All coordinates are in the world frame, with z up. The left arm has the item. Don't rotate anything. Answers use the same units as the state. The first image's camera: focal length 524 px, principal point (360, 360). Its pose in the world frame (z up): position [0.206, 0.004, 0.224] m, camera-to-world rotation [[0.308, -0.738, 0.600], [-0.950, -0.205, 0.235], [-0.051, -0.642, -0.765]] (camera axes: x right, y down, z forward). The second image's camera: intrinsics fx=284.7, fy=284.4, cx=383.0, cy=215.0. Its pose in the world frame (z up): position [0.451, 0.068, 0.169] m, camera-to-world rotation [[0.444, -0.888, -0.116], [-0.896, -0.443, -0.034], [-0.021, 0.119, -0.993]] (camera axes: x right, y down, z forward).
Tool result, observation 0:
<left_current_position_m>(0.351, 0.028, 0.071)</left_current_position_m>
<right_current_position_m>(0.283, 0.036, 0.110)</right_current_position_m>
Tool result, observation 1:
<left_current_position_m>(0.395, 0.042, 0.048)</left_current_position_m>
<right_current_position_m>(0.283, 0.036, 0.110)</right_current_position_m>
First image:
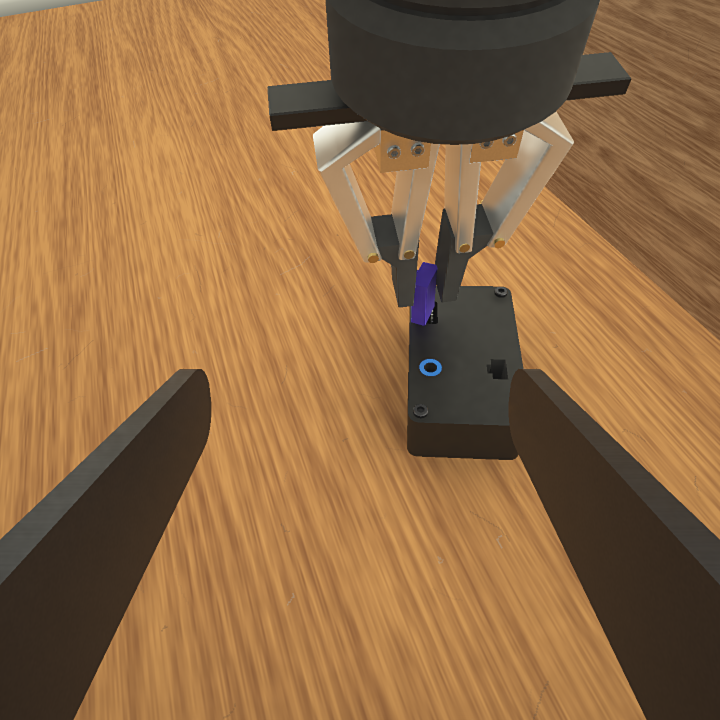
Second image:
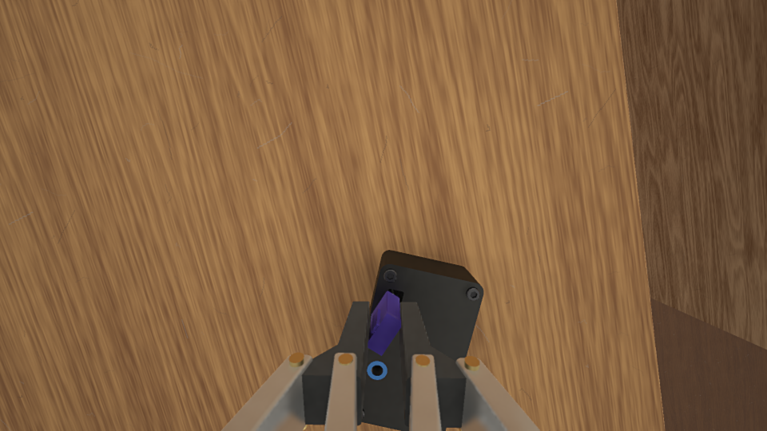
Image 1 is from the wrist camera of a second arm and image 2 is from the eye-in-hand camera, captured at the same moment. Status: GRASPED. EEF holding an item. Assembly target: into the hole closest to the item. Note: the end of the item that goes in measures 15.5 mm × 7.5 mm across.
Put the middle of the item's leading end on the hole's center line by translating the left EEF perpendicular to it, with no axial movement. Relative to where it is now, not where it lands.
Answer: (0.002, -0.003, 0.000)
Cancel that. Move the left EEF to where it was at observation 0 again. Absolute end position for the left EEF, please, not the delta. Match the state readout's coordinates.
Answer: (0.351, 0.028, 0.071)
